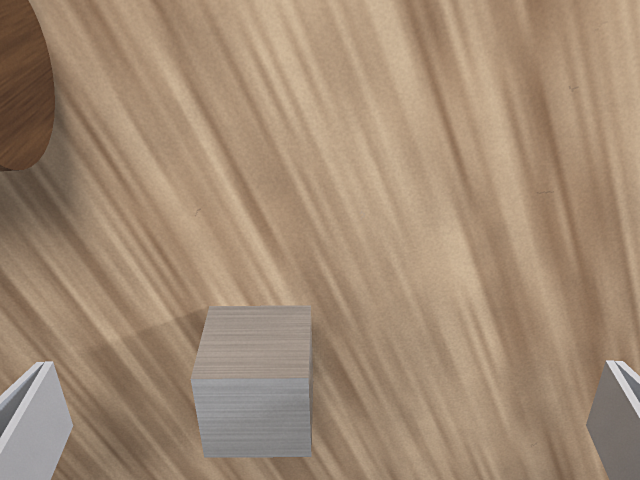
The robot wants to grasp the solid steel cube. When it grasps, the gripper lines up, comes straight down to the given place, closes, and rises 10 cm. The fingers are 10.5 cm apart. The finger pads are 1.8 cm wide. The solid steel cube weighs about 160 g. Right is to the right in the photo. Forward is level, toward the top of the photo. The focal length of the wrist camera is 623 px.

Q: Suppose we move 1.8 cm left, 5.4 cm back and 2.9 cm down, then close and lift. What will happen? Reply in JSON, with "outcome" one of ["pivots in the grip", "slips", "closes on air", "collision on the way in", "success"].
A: {"outcome": "closes on air"}

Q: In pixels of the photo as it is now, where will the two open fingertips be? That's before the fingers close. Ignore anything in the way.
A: [80, 455] and [449, 455]
